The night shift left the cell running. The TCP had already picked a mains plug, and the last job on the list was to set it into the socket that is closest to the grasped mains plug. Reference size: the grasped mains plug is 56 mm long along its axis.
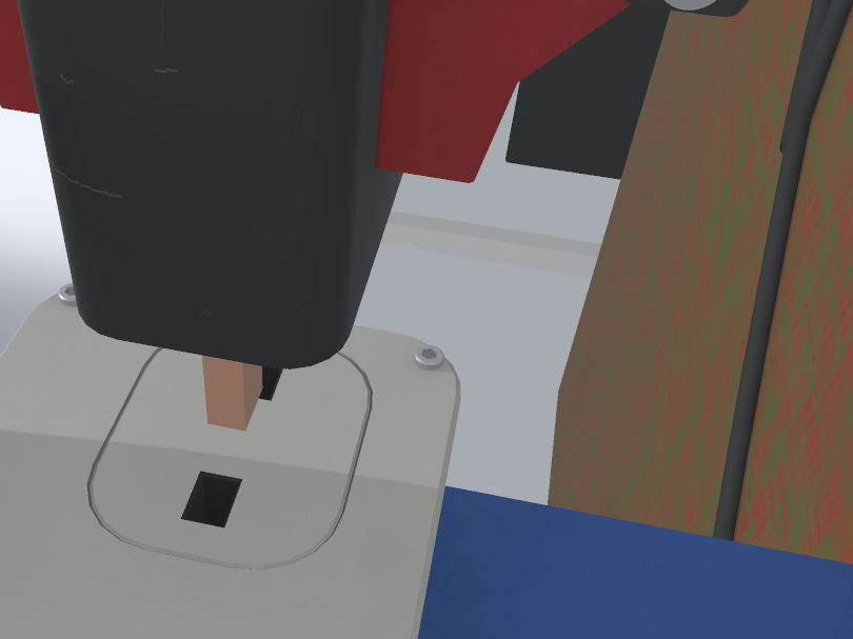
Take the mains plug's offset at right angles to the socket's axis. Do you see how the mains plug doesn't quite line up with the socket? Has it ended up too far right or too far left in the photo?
It's ended up too far right.
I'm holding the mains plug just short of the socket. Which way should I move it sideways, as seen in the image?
Left.
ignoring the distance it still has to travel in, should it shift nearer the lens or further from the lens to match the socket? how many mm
further from the lens, 6 mm
